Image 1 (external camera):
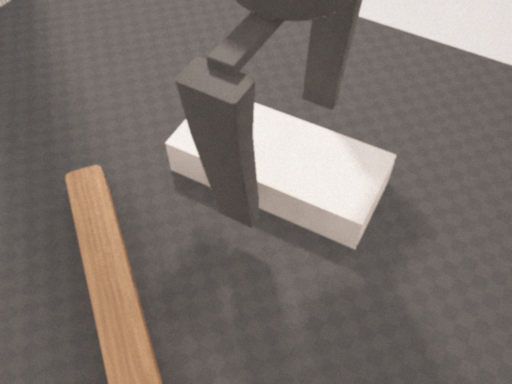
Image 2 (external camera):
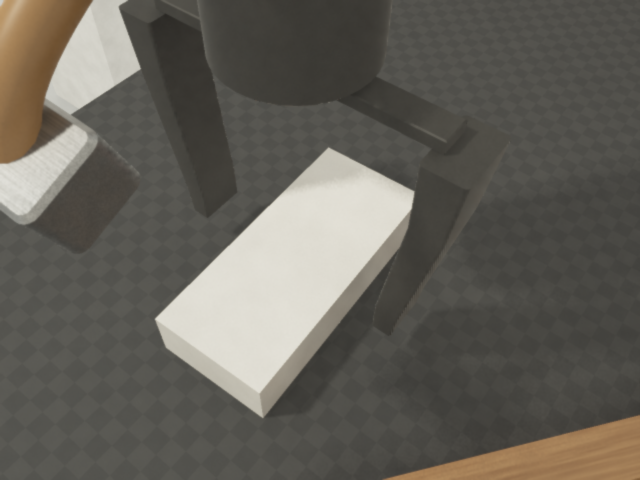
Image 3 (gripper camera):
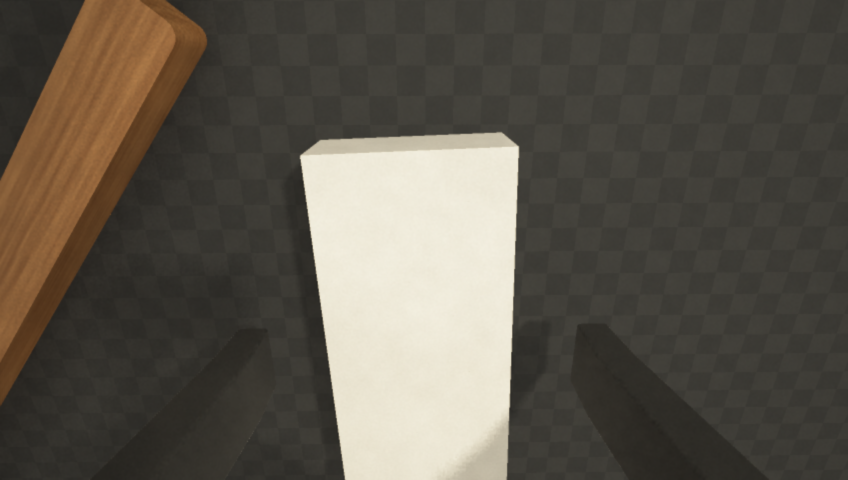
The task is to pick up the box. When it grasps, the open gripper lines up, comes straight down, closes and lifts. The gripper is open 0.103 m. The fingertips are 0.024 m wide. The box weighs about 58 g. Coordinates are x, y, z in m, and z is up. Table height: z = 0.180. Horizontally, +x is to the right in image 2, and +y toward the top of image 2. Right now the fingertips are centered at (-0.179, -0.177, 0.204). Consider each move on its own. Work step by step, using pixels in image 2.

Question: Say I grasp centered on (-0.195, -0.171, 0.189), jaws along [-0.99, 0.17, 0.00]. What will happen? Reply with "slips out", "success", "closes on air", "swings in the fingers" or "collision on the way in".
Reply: Open fingertips: (173, 246) and (365, 275)
Their height above the table: 0.009 m
Way in: a finger hits the box at (387, 238).
Answer: collision on the way in

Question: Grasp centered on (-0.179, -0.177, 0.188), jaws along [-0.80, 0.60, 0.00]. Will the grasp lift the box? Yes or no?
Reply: Open fingertips: (226, 223) and (382, 324)
Their height above the table: 0.008 m
Way in: clear.
The fingers overlap it by 0.019 m from their tips.
Width at the pads: 0.060 m
Once gripped, the pads press on it head-on.
Weight: about 58 g
Center of mass: (299, 268), 0.002 m horizontally from the middle of where it's gripped
The pads can hold that.
Answer: Yes

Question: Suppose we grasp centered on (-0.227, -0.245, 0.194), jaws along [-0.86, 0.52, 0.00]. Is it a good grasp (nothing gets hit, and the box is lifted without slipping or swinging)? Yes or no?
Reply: Open fingertips: (102, 334) and (285, 448)
Their height above the table: 0.014 m
Way in: clear.
The fingers overlap it by 0.014 m from their tips.
They only catch its edge, so the first finger pushes it aside.
Answer: No
